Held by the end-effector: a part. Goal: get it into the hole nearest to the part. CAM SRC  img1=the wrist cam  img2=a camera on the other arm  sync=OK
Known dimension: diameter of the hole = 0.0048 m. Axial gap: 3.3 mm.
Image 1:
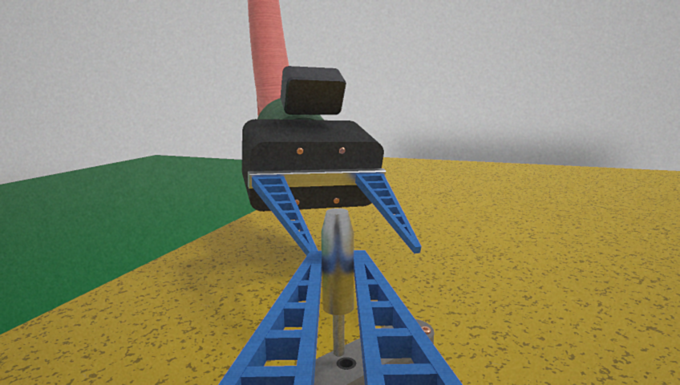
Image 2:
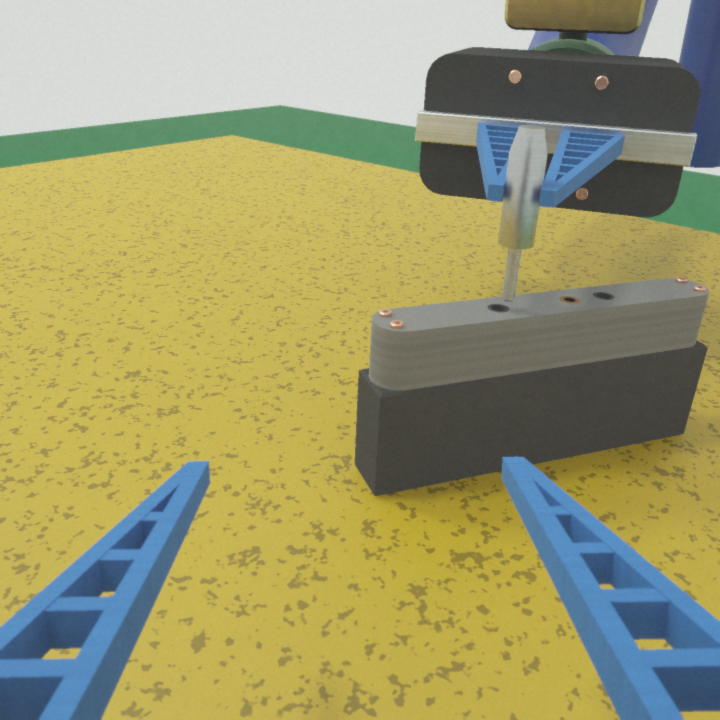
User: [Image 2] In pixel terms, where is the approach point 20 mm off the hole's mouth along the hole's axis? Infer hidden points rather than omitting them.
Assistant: [506, 246]
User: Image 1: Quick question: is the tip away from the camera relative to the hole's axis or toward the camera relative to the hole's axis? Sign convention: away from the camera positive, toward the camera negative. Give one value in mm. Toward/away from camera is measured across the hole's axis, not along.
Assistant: 0
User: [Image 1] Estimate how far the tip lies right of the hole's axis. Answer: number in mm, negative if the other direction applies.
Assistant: -3
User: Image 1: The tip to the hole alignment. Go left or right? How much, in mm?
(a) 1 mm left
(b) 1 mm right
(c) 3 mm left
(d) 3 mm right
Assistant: d
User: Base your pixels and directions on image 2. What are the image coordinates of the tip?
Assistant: [507, 300]
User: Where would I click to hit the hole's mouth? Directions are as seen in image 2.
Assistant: [498, 308]
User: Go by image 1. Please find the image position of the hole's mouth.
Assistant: [346, 363]
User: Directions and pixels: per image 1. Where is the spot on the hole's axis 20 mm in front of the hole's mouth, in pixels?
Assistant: [345, 311]
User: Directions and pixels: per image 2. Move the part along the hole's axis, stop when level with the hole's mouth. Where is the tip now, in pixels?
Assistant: [506, 309]
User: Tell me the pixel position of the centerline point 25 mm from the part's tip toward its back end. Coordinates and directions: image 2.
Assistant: [518, 221]
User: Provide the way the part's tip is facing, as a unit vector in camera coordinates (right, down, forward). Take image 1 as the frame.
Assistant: [0.01, 0.97, 0.23]
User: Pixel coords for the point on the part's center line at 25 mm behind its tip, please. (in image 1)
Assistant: [338, 288]
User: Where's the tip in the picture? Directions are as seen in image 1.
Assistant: [338, 354]
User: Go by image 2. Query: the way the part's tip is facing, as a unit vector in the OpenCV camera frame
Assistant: [-0.04, 0.89, 0.45]
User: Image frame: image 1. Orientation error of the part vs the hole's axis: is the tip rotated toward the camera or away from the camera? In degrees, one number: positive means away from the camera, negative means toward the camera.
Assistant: 0
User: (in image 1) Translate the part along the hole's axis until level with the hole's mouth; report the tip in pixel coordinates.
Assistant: [339, 362]
